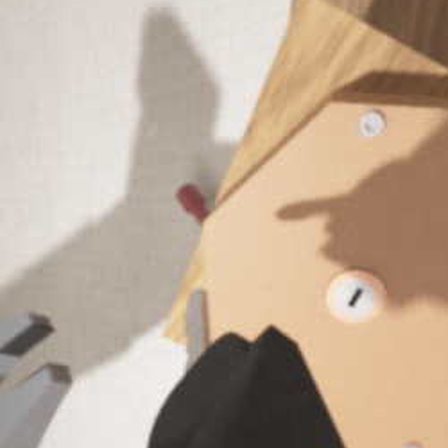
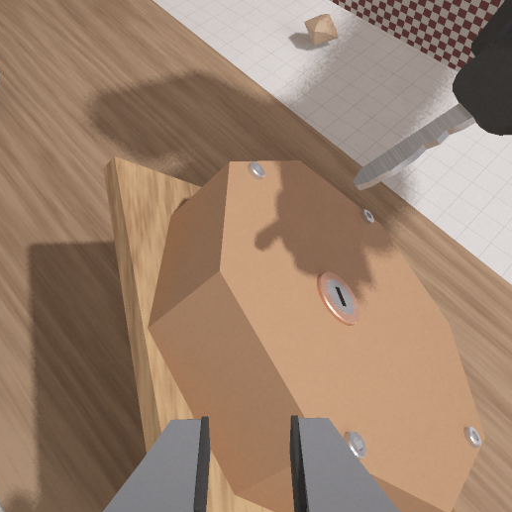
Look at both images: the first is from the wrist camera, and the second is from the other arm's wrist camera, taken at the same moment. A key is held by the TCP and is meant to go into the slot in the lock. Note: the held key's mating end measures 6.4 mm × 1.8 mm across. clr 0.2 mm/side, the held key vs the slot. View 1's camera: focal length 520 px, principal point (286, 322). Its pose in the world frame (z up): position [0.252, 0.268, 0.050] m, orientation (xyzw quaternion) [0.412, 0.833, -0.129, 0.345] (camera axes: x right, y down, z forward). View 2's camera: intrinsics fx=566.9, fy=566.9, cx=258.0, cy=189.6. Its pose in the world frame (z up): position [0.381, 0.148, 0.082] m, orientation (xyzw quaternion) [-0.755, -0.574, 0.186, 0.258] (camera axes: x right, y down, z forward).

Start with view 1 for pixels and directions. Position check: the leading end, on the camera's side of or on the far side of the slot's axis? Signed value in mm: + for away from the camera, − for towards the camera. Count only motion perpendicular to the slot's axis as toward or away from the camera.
-11.9

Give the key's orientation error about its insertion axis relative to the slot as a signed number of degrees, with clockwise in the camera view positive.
15.3°

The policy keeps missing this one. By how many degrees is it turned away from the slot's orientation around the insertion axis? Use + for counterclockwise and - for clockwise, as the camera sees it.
-15.3°

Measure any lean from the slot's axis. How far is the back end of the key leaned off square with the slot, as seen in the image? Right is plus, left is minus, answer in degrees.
14.4°

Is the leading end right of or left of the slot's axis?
Left

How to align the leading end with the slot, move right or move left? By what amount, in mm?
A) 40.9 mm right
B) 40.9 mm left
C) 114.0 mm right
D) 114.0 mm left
A

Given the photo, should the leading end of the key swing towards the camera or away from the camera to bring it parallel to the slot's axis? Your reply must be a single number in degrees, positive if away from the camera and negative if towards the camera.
-0.1
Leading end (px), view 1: (195, 293)
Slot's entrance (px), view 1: (355, 297)
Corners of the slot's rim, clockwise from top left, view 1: (357, 287), (364, 290), (353, 308), (346, 305)
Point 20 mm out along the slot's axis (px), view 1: (357, 330)
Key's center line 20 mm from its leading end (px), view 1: (196, 342)
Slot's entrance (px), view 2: (340, 296)
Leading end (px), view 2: (356, 185)
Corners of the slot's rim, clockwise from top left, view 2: (334, 286), (338, 287), (346, 306), (342, 305)
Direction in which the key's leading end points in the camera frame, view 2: [-0.80, 0.55, 0.24]
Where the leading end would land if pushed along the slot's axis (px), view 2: (244, 272)
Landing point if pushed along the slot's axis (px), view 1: (226, 235)
